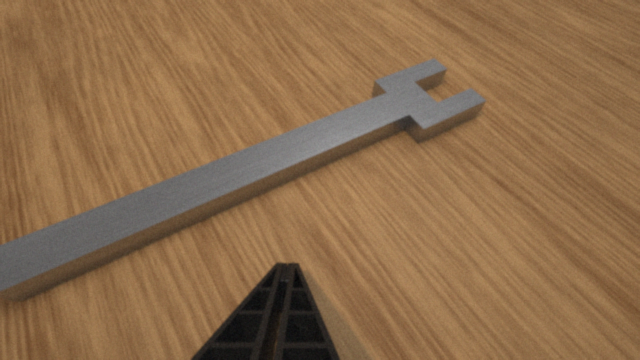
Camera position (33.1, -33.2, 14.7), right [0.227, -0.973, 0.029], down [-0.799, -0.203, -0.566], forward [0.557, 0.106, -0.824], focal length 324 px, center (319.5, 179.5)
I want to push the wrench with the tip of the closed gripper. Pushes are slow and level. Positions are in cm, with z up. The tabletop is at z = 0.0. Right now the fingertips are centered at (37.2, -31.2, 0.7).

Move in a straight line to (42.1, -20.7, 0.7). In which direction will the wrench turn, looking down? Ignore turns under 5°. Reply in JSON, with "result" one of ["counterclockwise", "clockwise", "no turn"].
{"result": "clockwise"}

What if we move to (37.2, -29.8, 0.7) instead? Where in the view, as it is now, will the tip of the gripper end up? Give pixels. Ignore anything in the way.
(258, 270)

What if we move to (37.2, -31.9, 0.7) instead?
(304, 281)
